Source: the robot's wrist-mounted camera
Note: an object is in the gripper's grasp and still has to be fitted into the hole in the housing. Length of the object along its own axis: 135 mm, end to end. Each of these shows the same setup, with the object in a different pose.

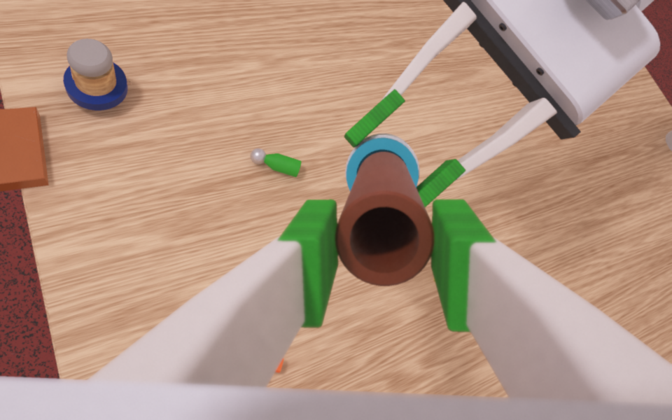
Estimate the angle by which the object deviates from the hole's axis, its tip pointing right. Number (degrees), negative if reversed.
0
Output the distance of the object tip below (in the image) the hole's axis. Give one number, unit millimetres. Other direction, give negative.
0
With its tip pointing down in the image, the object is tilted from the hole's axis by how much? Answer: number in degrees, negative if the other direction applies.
0
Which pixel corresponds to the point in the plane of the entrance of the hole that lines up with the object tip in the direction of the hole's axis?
(383, 175)

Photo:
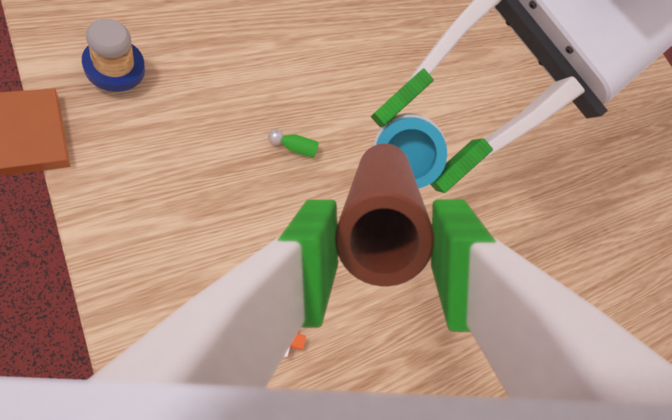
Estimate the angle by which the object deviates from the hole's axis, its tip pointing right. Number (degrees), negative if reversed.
0
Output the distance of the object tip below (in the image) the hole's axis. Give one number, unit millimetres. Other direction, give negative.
7
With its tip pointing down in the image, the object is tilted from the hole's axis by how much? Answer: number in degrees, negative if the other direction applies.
0
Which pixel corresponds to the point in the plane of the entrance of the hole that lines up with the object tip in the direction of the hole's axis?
(384, 165)

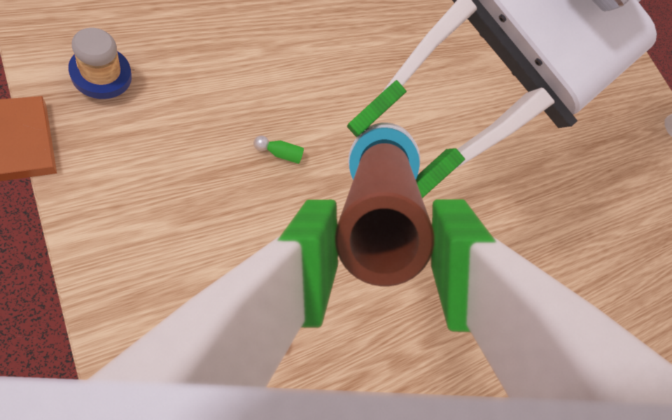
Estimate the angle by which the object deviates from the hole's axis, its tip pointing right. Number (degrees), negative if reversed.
0
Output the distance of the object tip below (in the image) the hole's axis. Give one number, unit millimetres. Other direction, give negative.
0
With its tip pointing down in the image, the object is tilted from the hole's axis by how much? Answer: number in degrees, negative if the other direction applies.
0
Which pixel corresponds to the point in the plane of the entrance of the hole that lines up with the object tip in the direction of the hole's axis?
(384, 164)
